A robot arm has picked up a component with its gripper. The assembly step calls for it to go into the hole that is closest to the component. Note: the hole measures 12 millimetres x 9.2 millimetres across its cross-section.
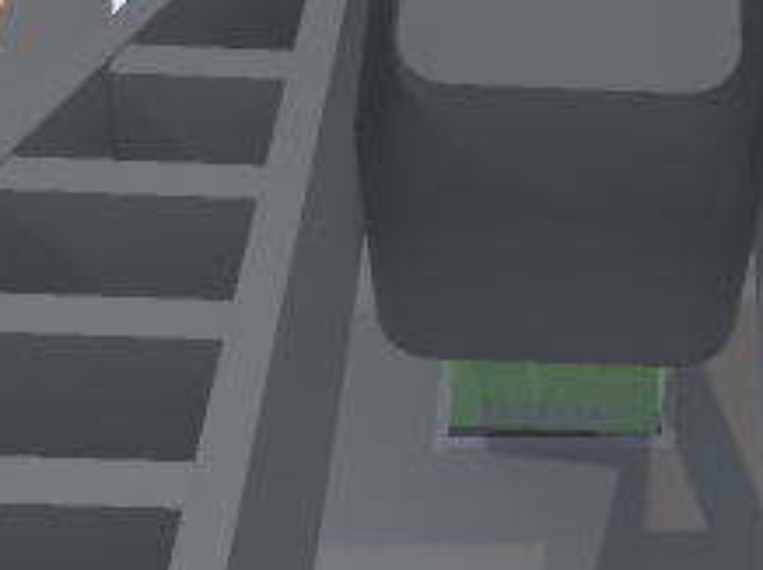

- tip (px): x=554, y=373
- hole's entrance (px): x=557, y=376
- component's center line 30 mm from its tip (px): x=566, y=97
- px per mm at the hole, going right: 17.7
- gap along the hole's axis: 2.3 mm
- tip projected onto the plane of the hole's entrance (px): x=557, y=389
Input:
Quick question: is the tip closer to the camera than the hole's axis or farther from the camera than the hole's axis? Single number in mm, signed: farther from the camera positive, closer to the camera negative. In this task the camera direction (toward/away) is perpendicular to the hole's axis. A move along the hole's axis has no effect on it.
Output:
-0.8
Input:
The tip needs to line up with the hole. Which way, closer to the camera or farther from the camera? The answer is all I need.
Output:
farther
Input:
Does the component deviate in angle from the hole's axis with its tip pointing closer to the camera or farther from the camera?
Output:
farther
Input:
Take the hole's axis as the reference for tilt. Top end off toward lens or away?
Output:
toward
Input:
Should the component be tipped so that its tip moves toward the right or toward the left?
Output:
Its tip should move toward the right.
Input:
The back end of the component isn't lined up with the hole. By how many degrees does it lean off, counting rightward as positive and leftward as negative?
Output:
+6°
